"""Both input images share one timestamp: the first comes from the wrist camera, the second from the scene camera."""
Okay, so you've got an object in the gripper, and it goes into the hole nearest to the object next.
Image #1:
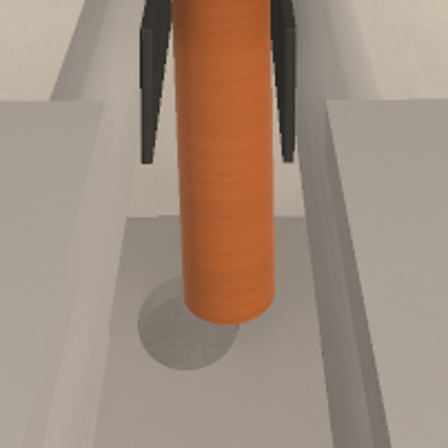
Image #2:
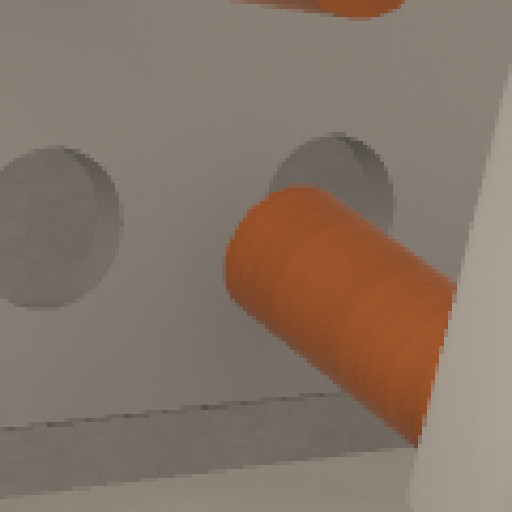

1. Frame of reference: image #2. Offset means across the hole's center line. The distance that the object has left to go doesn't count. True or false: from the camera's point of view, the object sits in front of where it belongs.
True
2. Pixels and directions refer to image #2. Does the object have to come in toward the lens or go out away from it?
out
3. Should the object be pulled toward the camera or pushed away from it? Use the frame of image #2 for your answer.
pushed
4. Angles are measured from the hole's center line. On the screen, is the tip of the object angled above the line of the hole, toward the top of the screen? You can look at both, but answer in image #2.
Yes
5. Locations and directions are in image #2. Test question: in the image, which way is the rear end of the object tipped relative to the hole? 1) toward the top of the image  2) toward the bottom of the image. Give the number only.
2
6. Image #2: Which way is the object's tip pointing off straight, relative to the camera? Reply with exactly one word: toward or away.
toward
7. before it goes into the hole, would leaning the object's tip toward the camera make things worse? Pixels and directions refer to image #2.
yes
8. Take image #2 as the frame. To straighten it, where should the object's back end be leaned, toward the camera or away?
It should be leaned toward the camera.
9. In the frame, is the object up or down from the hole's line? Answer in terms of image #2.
It's down from the line in the frame.
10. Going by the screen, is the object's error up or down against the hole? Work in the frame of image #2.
The error is down on the screen.
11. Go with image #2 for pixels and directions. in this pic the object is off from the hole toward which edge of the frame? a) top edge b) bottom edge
b
